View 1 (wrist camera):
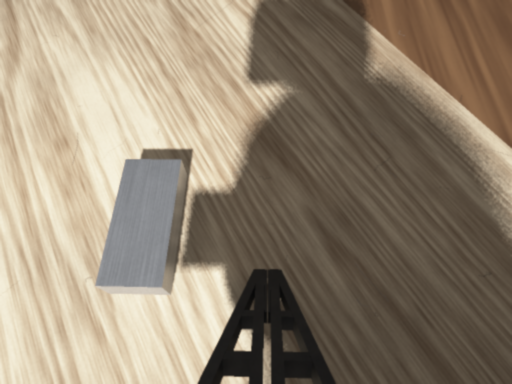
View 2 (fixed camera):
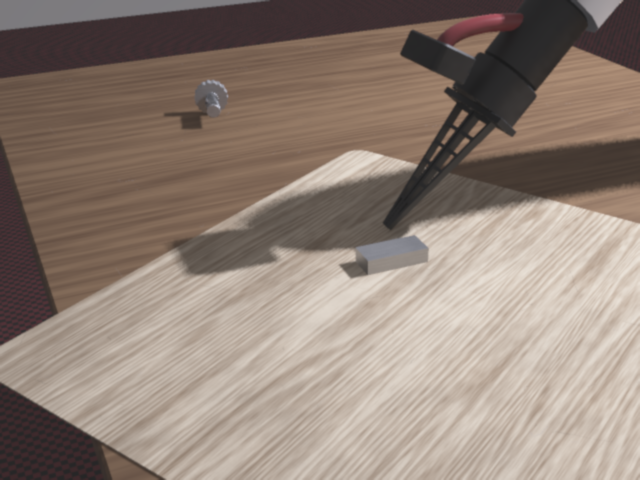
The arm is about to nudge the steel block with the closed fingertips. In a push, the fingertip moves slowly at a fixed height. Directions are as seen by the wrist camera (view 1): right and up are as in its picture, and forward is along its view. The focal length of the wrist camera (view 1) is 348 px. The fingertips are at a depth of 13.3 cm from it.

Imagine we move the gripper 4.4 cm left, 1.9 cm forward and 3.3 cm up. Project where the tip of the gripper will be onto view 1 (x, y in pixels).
[165, 187]

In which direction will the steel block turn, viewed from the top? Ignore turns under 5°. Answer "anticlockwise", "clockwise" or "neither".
anticlockwise

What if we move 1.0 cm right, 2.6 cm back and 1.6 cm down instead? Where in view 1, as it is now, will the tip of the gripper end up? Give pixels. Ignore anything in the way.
[301, 344]
